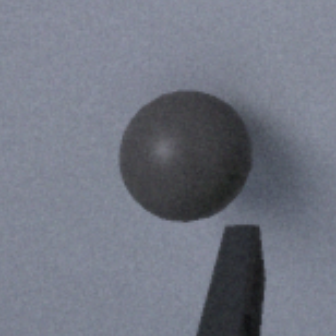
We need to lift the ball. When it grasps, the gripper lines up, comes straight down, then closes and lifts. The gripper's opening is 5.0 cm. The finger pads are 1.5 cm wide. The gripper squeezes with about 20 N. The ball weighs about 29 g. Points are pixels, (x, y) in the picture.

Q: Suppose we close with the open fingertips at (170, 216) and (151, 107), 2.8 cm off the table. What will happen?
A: It's held firmly, and lifts cleanly.
